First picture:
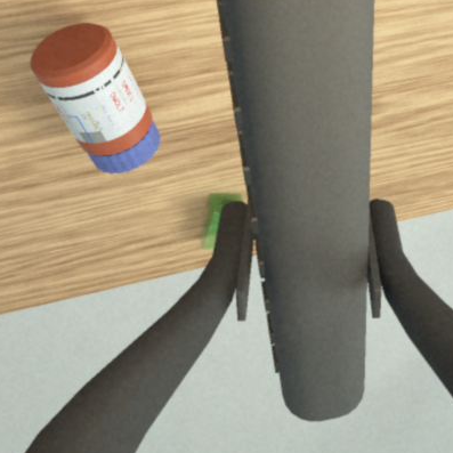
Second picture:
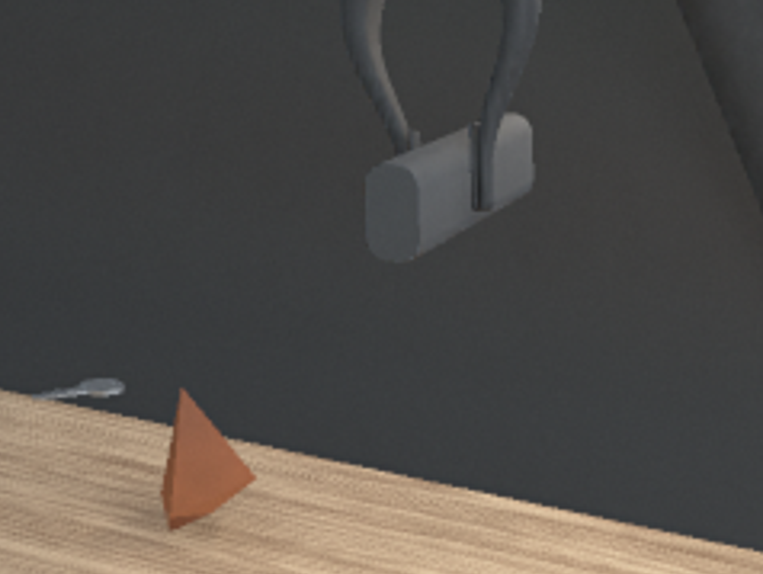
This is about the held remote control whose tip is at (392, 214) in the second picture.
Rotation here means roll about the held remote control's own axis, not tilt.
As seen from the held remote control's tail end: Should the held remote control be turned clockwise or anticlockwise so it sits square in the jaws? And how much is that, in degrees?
clockwise, 9°
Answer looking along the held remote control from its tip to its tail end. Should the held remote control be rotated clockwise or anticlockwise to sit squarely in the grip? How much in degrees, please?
anticlockwise, 9°
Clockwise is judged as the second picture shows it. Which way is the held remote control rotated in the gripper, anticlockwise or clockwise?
clockwise
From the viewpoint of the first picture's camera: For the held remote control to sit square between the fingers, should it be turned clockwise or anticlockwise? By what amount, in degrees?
clockwise, 9°
